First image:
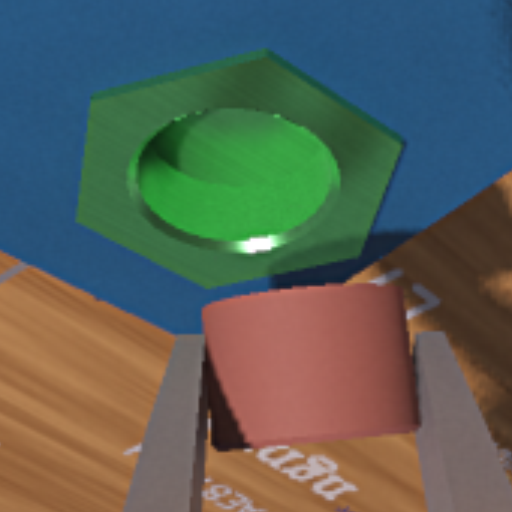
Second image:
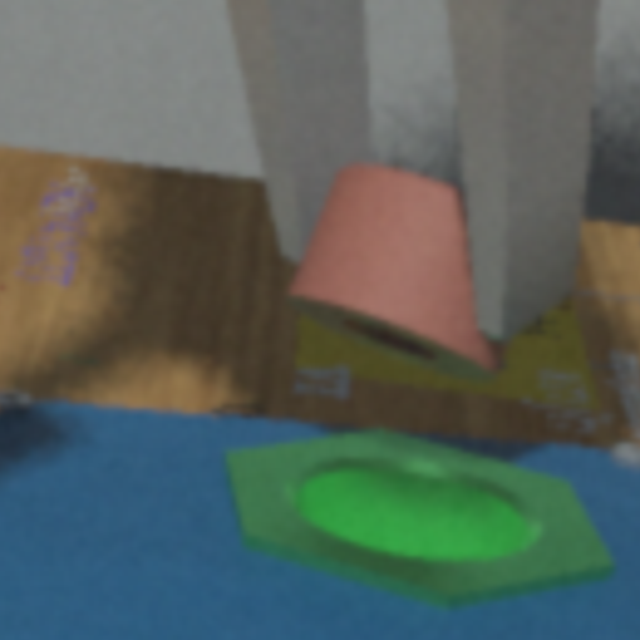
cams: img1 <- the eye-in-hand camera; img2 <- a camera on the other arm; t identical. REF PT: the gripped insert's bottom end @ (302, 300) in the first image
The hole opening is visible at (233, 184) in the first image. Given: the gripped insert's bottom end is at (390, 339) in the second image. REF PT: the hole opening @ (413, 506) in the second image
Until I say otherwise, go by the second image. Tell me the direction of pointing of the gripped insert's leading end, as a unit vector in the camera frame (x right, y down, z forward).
[-0.38, 0.92, -0.13]
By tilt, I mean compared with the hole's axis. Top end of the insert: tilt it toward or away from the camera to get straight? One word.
toward
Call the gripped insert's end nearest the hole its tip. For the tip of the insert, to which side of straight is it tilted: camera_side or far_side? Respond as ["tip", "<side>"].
["tip", "camera_side"]
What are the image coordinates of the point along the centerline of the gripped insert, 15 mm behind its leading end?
(436, 221)
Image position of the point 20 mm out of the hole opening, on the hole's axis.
(438, 343)
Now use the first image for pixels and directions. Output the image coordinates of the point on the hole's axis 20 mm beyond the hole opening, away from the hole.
(229, 305)
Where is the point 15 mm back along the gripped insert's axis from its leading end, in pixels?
(315, 424)
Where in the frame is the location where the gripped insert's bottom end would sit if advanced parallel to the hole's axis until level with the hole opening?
(299, 199)
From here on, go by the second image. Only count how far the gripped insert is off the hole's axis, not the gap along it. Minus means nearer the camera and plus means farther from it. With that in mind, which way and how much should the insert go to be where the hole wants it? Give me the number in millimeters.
-8.1 mm
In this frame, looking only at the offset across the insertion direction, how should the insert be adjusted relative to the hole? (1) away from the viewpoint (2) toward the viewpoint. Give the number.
2
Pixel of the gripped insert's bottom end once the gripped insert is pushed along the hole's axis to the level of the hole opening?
(370, 473)
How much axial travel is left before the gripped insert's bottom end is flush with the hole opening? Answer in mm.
16.9 mm
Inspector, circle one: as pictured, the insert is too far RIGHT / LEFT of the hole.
Left
